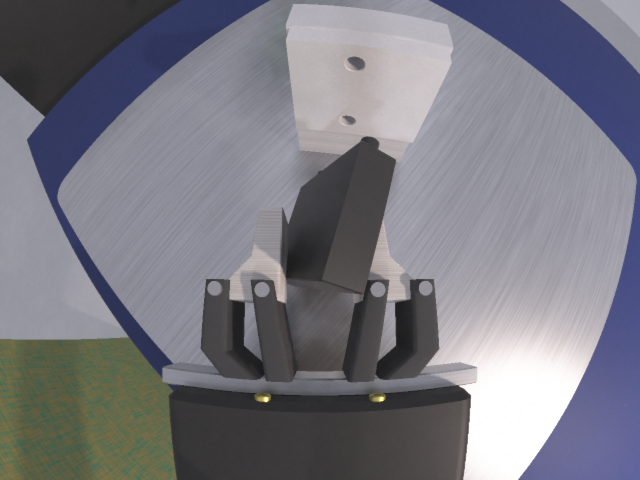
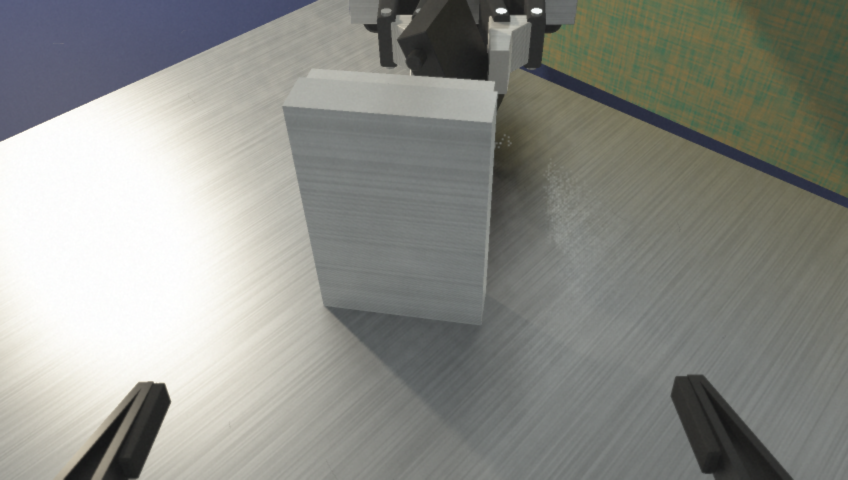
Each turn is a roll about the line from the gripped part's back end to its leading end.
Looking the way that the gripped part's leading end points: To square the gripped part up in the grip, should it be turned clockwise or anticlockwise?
Anticlockwise
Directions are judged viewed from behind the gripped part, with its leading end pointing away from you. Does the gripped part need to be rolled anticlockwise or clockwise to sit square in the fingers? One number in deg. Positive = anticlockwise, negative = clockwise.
24
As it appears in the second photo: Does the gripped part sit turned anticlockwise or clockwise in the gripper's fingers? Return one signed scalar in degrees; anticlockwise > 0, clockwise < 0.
24
